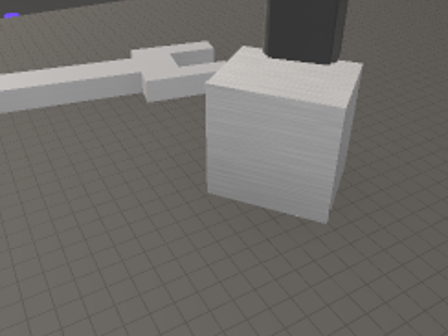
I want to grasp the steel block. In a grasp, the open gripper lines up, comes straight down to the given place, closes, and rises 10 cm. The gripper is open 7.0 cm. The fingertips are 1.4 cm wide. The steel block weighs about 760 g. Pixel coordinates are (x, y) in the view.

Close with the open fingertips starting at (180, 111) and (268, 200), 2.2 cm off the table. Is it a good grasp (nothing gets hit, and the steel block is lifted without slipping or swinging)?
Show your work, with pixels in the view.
Way in: clear.
The fingers overlap it by 2.8 cm from their tips.
They meet a corner or a slope.
That's too steep for friction to hold.
Answer: No
